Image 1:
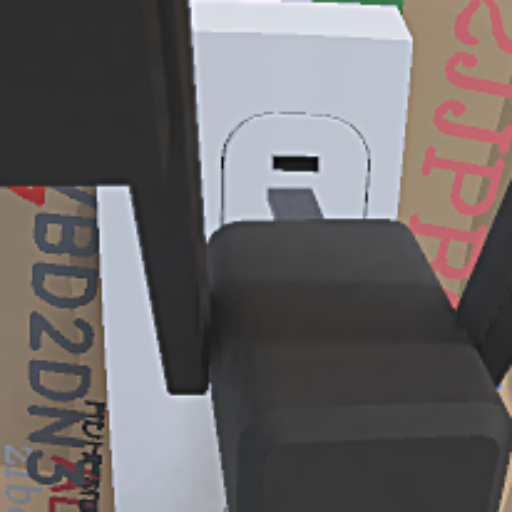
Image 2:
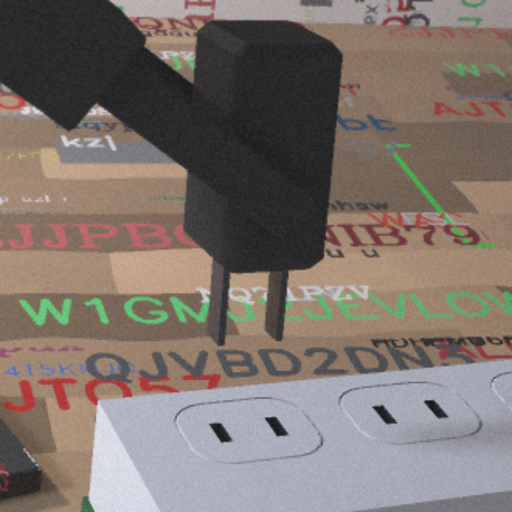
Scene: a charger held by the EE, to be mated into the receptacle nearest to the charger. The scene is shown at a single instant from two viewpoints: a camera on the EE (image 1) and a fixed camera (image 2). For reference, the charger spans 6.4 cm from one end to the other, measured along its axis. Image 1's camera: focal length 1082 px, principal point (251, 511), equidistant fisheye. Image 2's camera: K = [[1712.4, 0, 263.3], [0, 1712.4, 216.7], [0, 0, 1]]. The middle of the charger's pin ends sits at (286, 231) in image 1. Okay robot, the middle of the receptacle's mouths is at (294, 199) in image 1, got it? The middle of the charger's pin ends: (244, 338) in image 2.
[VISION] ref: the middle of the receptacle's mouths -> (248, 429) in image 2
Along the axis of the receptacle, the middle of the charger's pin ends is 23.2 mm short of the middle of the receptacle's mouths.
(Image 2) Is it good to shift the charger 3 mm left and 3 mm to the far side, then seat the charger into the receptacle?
No. That move goes the wrong way. Tilt the charger's tail end 3° right and 7° to the near side, pivoting on its tip. Move the charger 3 mm right and 3 mm to the far side. Then slide it straight in.
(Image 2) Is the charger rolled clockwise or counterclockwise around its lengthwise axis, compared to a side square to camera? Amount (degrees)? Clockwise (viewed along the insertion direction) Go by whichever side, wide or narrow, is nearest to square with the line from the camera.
counterclockwise, 24°
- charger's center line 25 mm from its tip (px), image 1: (314, 315)
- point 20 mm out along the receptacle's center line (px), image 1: (295, 250)
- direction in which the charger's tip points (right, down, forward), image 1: [-0.11, -0.64, 0.76]
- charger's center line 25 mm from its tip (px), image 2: (254, 222)
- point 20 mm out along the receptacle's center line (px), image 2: (260, 346)
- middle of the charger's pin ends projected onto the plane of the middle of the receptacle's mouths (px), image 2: (232, 435)
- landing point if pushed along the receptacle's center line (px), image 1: (285, 174)
